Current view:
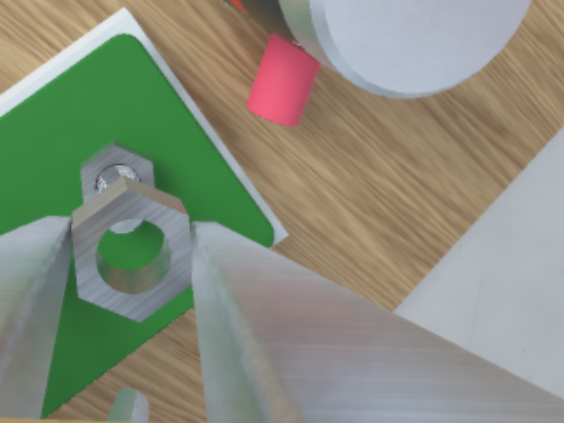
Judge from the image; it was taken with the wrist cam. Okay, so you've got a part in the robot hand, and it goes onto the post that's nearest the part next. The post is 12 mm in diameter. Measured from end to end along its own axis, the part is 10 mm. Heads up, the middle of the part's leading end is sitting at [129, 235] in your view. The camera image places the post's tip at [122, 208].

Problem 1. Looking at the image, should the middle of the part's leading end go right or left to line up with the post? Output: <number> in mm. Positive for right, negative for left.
0
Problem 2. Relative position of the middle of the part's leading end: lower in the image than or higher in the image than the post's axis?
higher
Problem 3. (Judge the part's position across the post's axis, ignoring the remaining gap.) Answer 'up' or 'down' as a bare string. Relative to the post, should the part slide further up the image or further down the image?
down
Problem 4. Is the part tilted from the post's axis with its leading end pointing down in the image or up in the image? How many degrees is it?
up, 3°
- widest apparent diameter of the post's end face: 50 px
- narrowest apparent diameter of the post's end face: 48 px
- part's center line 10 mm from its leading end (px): [133, 256]
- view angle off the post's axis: 14°
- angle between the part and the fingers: 6°
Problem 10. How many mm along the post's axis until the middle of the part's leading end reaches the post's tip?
Can't tell exactly when looking along the axis: about 31 to 48 mm. A look from the side would settle it.
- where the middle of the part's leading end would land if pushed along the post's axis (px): [120, 187]
